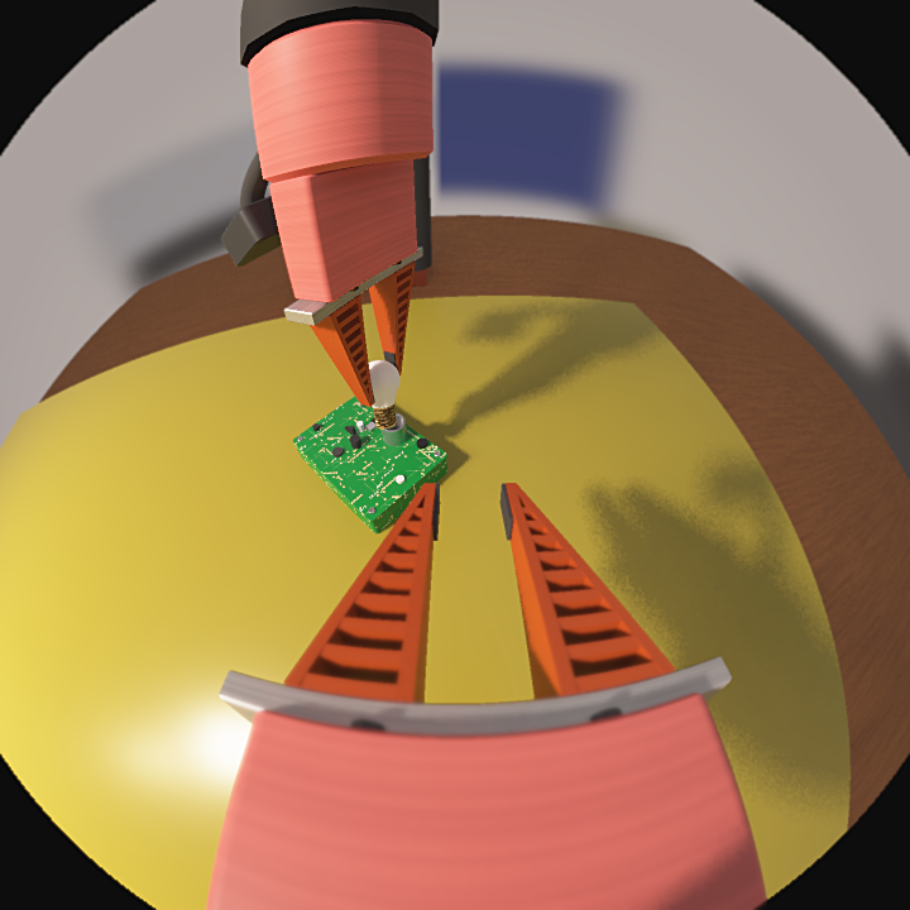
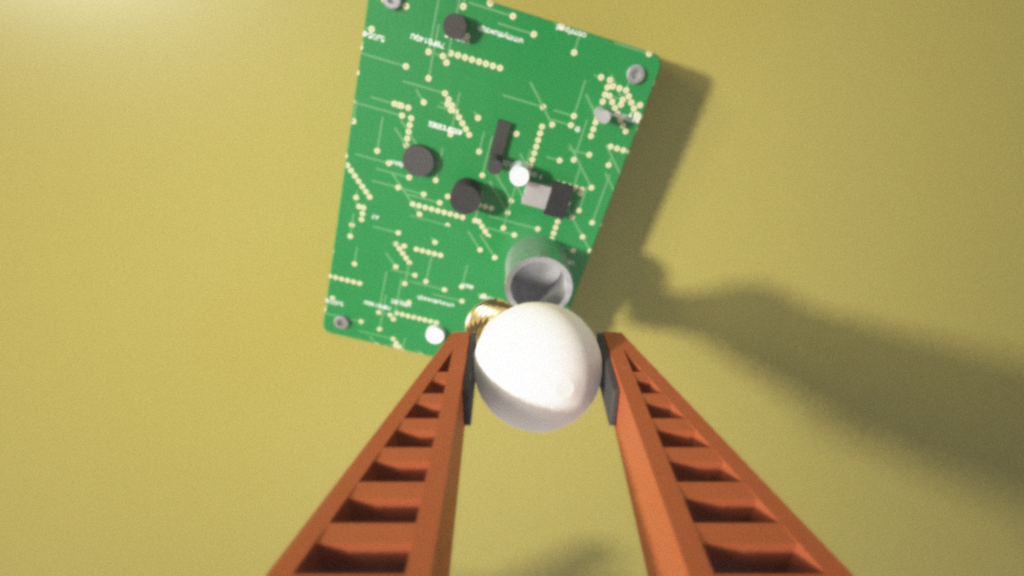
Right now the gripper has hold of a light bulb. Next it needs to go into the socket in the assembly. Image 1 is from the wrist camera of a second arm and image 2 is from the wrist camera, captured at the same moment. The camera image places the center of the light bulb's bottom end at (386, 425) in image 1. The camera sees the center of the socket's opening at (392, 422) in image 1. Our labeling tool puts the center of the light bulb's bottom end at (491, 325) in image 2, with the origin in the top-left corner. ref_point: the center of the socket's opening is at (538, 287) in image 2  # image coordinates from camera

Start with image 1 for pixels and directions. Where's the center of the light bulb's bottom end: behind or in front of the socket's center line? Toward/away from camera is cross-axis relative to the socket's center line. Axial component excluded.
in front
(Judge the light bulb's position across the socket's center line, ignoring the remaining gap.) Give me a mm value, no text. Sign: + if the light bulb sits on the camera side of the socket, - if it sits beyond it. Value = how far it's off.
11.9
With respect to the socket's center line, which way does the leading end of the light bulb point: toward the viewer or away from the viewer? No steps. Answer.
toward
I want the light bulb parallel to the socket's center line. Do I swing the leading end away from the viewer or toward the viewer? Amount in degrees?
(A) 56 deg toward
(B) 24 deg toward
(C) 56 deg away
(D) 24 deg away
D
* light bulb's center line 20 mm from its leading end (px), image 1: (381, 395)
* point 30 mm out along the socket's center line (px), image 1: (386, 389)
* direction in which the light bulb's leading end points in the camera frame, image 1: [0.06, 0.88, 0.47]
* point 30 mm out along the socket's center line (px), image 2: (545, 352)
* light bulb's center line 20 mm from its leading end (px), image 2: (520, 350)
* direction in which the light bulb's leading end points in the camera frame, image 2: [-0.33, -0.20, 0.92]
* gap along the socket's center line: 11.1 mm
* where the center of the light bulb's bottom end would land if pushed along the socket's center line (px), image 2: (493, 303)
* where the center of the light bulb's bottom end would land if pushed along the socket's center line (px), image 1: (388, 436)
